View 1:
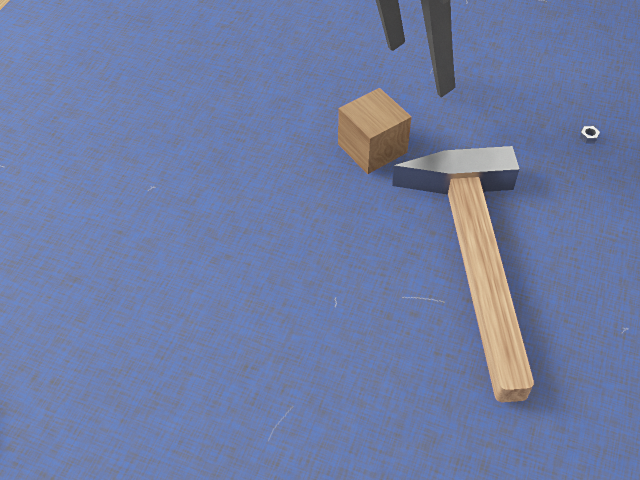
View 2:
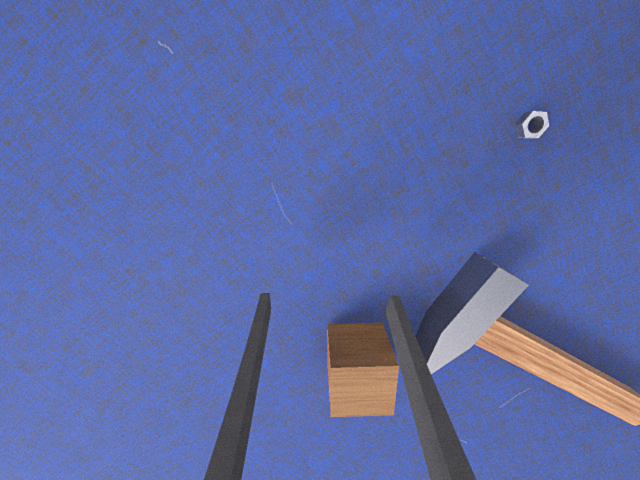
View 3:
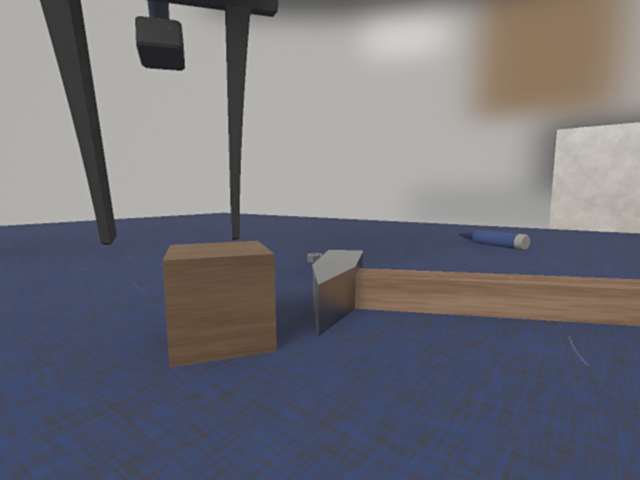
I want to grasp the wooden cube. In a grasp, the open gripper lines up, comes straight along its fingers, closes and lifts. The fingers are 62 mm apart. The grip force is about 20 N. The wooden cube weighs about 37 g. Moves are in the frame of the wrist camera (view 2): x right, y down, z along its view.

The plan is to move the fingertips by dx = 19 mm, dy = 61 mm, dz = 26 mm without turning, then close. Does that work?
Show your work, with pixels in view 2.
Open fingertips: (309, 389) and (407, 390)
Their height above the table: 34 mm
Way in: clear.
The fingers overlap it by 8 mm from their tips.
Width at the pads: 39 mm
Once gripped, the pads press on it head-on.
Weight: about 37 g
Center of mass: (358, 366)
The pads can hold that.
Answer: Yes.

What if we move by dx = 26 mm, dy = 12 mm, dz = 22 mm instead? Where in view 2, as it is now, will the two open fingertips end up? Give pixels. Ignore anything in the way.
(320, 311) and (421, 313)

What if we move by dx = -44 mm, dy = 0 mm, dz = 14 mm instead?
(199, 295) and (306, 297)

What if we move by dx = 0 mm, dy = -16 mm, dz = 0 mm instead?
(270, 271) and (387, 273)

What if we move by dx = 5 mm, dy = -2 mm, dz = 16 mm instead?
(283, 290) and (388, 292)

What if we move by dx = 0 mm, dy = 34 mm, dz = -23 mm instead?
(260, 391) and (401, 392)
